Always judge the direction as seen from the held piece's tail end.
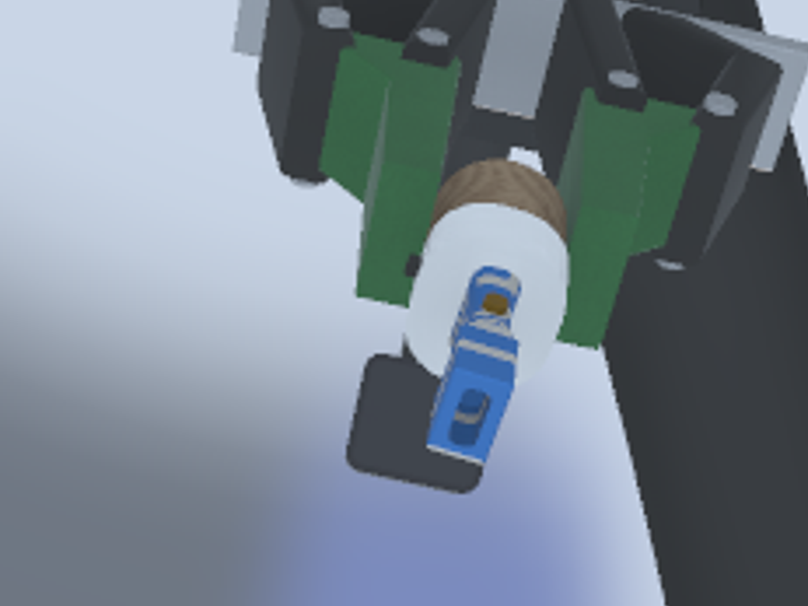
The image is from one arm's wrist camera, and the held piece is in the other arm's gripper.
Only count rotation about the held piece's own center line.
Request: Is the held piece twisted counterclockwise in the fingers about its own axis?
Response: Yes
